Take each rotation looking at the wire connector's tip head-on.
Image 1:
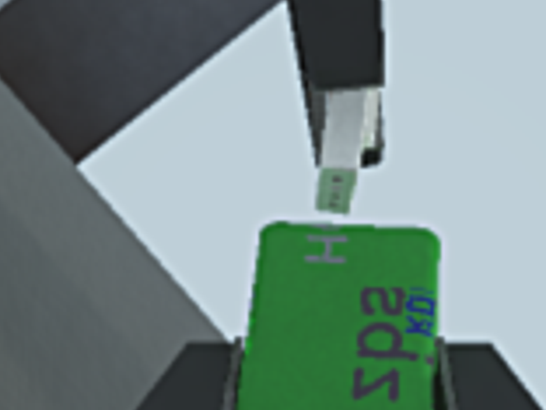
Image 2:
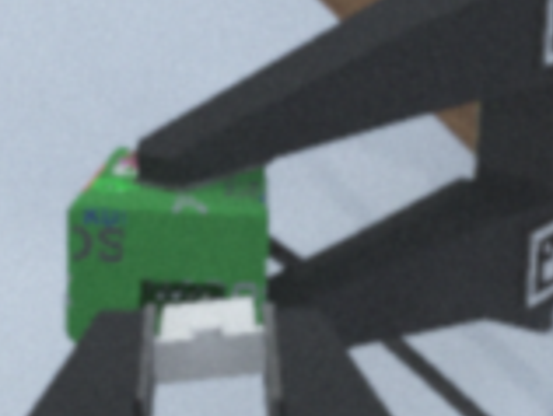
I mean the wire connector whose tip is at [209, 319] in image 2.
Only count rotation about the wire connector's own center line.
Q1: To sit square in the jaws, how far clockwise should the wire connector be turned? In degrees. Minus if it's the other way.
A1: -6
